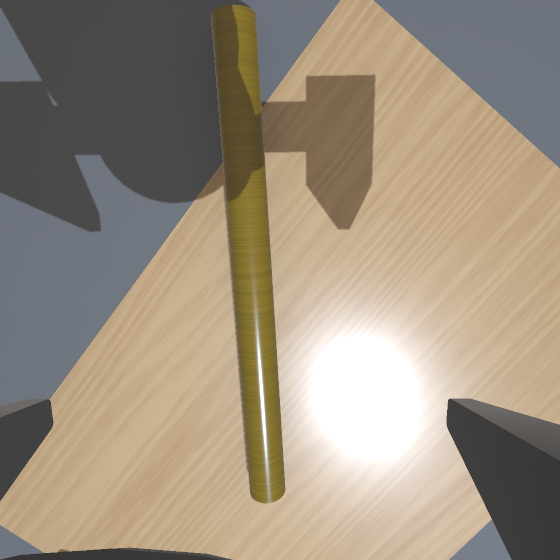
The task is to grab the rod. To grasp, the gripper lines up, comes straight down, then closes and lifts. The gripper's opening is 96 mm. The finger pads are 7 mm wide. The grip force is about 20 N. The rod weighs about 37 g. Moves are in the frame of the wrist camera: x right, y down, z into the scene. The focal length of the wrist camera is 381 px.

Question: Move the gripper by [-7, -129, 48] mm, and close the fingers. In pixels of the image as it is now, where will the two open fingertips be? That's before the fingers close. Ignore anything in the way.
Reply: [111, 20] and [370, 14]

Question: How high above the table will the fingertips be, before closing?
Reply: 5 mm

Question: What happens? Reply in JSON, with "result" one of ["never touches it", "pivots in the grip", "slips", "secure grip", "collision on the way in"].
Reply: {"result": "secure grip"}
